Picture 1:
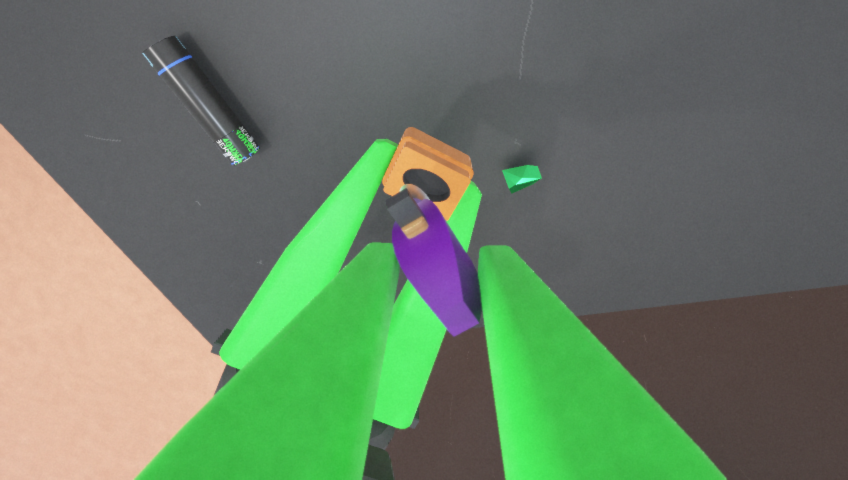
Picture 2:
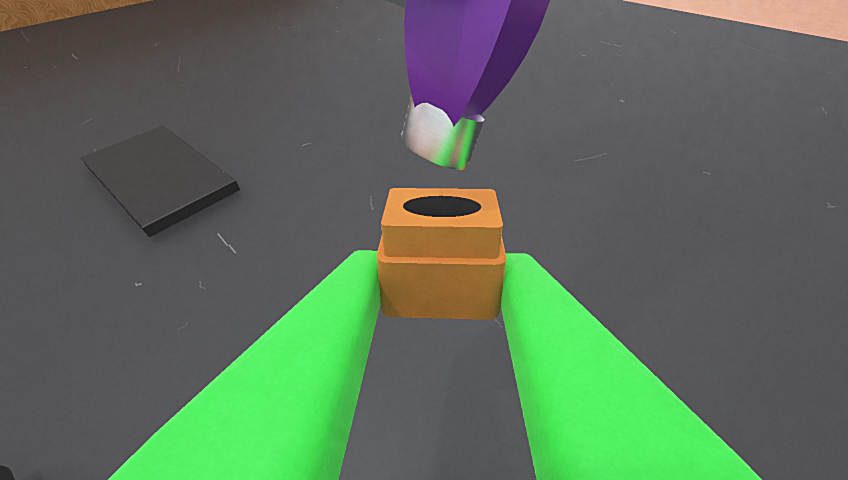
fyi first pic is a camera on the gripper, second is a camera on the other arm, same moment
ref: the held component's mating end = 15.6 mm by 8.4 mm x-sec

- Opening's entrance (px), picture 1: [426, 185]
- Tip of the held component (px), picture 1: [416, 203]
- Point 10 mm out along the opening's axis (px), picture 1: [425, 196]
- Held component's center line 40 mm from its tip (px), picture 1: [447, 289]
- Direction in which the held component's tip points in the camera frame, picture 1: [-0.19, -0.54, 0.82]
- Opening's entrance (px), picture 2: [441, 205]
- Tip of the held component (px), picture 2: [433, 153]
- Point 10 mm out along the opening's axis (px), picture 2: [442, 162]
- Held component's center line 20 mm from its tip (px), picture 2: [464, 44]
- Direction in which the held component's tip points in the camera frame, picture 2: [-0.25, 0.81, 0.53]
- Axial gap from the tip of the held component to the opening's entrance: 12.9 mm
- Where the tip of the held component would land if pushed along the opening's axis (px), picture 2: [432, 210]
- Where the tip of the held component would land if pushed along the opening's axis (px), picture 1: [418, 188]
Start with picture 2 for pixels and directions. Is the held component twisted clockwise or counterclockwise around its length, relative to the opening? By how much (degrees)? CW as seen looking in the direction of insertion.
Clockwise, 34.1°
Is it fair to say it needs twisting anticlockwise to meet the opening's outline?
Yes
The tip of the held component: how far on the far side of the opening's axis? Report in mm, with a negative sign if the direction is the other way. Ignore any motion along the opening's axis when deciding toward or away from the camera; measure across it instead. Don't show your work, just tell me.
-2.3
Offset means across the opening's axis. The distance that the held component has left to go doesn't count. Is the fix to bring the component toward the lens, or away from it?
Away from the lens, 2.3 mm.
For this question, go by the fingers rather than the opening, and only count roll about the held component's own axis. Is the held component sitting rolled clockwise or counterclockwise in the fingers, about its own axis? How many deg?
Counterclockwise, 28.7°
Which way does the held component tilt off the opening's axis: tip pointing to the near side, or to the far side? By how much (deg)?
Far side, 0.5°
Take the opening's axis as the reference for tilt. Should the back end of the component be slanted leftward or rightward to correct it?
It should be slanted leftward.
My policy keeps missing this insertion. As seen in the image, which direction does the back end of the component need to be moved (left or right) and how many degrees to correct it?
Left, 15.3 degrees
